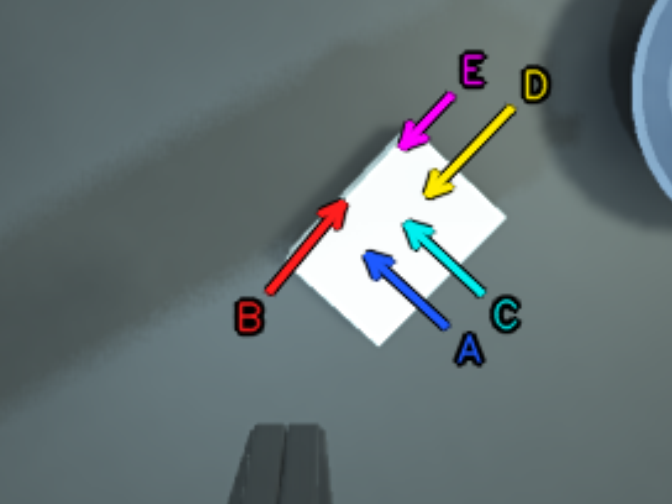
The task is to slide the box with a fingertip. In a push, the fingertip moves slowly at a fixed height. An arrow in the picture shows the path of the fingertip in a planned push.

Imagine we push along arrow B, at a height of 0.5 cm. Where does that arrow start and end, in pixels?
From (270, 290) to (341, 204)

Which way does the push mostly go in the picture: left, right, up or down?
up

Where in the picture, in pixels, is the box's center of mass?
(392, 234)

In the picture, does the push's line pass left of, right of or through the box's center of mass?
Left of it

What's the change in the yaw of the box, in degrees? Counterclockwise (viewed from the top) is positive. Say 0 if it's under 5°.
-34
